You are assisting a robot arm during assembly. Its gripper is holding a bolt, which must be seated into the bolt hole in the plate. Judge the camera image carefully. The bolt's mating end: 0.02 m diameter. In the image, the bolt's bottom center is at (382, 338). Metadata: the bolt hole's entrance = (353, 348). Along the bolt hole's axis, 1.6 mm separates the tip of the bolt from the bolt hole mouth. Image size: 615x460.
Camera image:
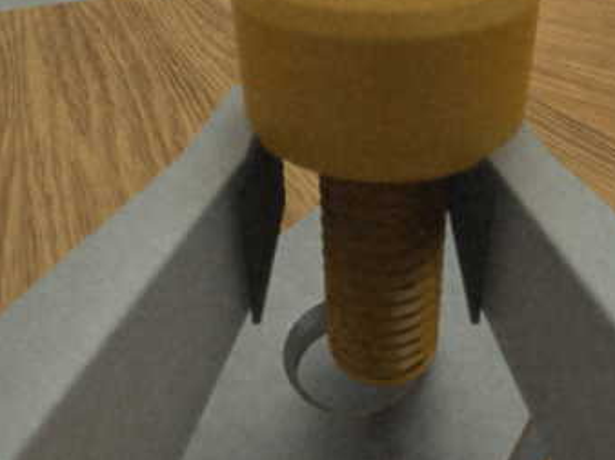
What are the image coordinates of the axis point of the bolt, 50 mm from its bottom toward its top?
(383, 96)

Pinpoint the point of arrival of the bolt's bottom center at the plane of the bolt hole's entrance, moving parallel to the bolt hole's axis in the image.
(382, 344)

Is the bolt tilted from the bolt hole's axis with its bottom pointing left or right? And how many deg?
Right, 1°

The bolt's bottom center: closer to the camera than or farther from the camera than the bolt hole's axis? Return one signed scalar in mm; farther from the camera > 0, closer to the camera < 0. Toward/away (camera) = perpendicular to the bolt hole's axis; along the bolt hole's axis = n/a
+0.9

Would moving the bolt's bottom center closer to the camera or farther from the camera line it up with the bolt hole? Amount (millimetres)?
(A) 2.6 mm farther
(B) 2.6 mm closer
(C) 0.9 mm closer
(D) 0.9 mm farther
C

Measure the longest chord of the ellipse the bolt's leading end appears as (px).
101 px

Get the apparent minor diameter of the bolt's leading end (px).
87 px

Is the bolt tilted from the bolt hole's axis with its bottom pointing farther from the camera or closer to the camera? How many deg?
Farther, 3°

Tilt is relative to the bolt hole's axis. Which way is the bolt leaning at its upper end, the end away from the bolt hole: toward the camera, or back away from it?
Toward the camera
